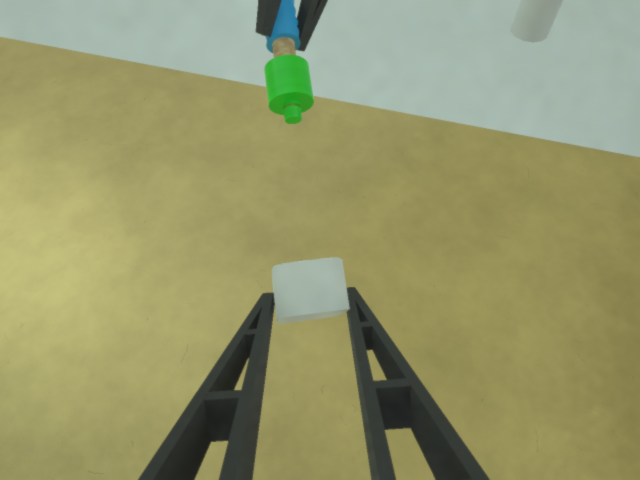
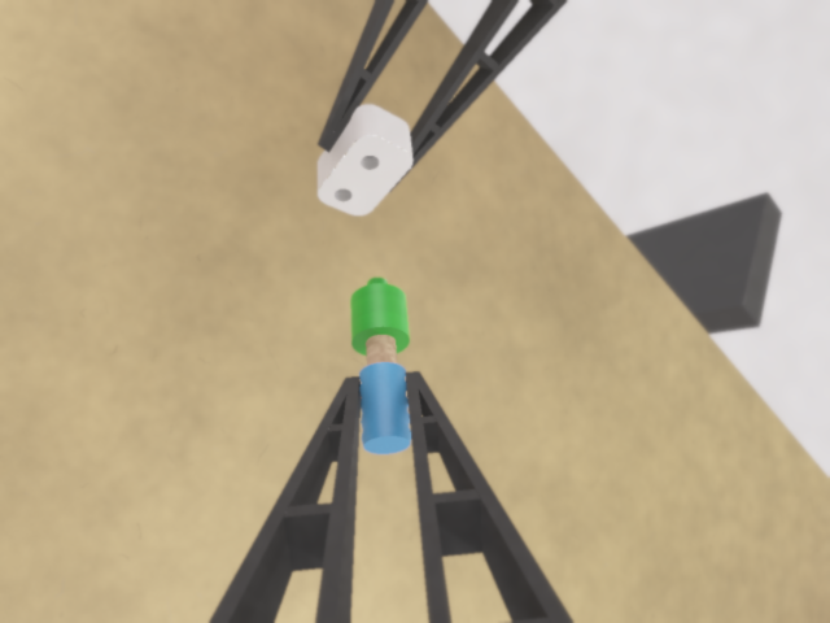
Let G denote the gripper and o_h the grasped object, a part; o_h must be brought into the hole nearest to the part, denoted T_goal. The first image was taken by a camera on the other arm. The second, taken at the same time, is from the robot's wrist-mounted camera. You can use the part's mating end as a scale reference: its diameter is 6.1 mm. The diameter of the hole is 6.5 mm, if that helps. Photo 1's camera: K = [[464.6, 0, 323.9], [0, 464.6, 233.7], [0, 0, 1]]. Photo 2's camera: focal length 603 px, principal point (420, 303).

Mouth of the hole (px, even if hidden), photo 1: (312, 265)
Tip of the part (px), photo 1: (293, 120)
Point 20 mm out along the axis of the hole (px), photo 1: (304, 206)
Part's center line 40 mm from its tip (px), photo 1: (280, 21)
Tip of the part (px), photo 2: (377, 282)
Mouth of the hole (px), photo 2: (369, 162)
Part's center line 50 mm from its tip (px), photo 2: (386, 444)
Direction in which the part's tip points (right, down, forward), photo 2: [-0.09, -0.82, 0.57]
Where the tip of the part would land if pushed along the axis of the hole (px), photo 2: (369, 162)
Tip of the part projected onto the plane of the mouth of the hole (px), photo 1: (312, 265)
